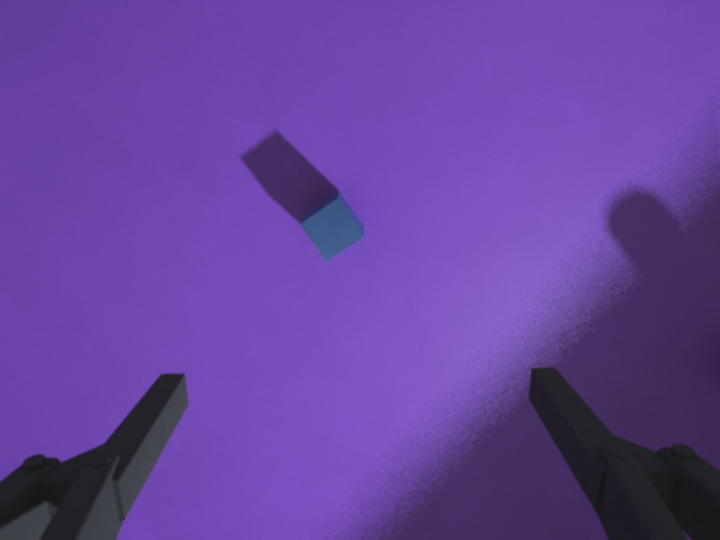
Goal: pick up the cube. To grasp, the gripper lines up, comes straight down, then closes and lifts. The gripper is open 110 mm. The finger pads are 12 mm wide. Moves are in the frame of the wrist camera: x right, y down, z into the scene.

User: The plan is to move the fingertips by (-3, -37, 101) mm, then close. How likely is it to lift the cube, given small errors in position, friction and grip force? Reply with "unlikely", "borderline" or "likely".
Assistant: unlikely
